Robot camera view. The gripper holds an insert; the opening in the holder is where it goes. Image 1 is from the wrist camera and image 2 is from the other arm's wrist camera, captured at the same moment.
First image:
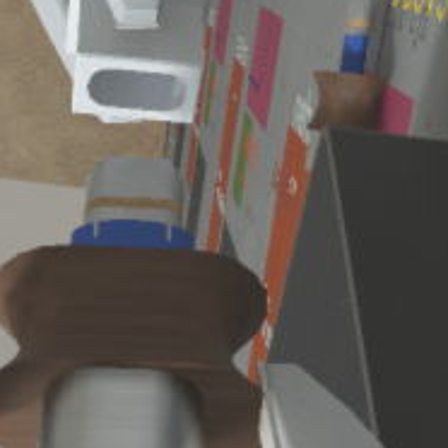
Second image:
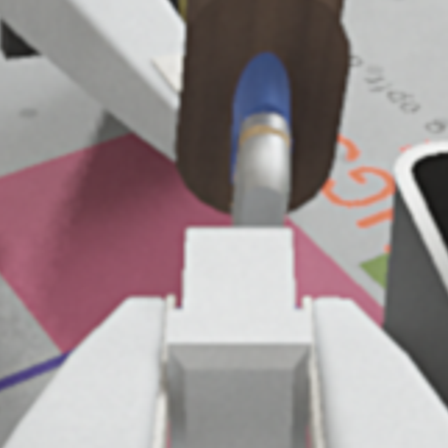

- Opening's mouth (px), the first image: [137, 90]
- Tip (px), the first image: [136, 169]
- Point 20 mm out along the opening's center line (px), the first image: [136, 179]
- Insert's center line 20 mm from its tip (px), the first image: [130, 268]
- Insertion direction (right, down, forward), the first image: [-0.01, -0.78, 0.63]
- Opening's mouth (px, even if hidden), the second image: [239, 296]
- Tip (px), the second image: [260, 223]
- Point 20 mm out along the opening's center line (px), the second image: [239, 200]
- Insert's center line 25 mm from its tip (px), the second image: [261, 114]
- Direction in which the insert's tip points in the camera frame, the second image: [0.01, 0.65, -0.76]
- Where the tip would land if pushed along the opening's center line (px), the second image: [261, 297]
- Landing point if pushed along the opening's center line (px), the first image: [136, 103]
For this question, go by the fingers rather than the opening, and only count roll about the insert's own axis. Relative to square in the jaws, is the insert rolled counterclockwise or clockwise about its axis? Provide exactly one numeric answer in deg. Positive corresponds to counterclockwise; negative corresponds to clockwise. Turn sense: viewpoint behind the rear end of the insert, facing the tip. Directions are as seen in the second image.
0
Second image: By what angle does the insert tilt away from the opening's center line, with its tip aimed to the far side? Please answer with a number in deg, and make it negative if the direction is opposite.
2
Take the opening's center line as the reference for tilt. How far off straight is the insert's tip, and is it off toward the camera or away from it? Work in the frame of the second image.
2°, away from the camera
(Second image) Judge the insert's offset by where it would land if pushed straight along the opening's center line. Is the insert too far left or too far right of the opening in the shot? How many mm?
Right, 2.6 mm
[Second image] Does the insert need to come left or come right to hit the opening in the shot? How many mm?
Left, 2.6 mm
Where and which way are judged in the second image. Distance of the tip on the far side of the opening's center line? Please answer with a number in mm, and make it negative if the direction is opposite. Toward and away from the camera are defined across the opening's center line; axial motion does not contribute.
0.2
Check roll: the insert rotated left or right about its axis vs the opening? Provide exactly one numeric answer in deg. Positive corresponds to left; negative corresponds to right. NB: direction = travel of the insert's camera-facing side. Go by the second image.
-5
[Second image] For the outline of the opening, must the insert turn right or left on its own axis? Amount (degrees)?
5° left
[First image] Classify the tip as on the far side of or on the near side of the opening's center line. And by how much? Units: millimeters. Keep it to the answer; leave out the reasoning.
2.7 mm to the far side
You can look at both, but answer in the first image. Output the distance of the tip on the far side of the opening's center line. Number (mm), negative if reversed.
2.7
